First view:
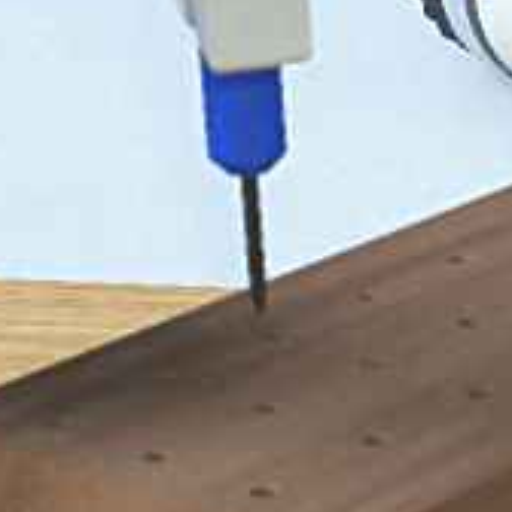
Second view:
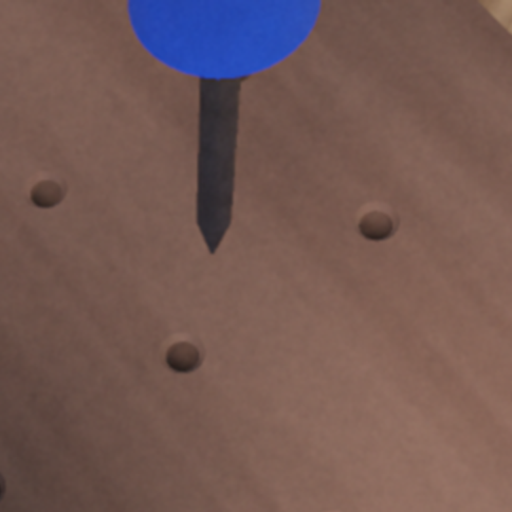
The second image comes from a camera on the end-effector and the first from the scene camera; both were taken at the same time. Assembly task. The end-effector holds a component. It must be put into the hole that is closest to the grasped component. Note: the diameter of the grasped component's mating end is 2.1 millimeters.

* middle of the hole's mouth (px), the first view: (268, 407)
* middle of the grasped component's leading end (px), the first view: (260, 315)
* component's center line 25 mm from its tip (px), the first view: (243, 101)
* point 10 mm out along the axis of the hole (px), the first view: (261, 325)
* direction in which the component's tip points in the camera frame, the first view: [0.07, 0.96, 0.27]
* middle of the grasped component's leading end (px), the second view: (212, 252)
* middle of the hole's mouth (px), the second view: (182, 353)
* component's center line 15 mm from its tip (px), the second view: (220, 64)
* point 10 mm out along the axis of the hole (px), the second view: (182, 267)
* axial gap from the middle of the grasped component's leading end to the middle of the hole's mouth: 11.8 mm
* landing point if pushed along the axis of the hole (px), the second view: (207, 355)
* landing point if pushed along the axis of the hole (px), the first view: (268, 413)
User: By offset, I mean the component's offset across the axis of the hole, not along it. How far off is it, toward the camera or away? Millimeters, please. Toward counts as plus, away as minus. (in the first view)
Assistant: +1.8 mm
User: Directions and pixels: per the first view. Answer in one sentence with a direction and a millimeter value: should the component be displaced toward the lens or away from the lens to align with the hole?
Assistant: It should be displaced 1.8 mm away from the lens.
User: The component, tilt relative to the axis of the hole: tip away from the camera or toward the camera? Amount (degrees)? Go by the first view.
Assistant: 0.0 degrees
